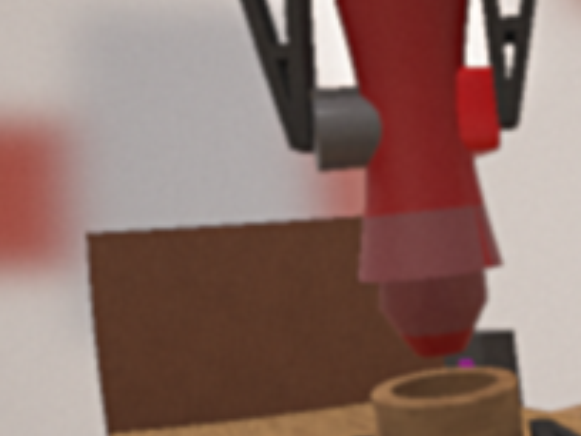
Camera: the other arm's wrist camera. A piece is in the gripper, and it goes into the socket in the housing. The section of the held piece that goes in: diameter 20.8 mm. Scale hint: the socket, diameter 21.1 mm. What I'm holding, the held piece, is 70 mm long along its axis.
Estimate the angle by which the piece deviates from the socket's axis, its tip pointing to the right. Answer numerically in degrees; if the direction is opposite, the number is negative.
0
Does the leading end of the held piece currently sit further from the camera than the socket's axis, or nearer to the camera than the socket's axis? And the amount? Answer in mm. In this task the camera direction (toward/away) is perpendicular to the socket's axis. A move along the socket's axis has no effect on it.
Hard to tell from this view: probably between 6.0 mm nearer and 5.0 mm further. I'd look again from closer, or from another side.
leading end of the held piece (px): (440, 351)
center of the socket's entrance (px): (444, 384)
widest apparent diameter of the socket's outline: 109 px
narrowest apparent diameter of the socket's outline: 25 px
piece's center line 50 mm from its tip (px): (412, 93)
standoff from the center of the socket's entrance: 6.5 mm
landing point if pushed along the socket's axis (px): (444, 384)
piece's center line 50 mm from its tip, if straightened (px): (412, 93)
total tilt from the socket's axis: 0 degrees
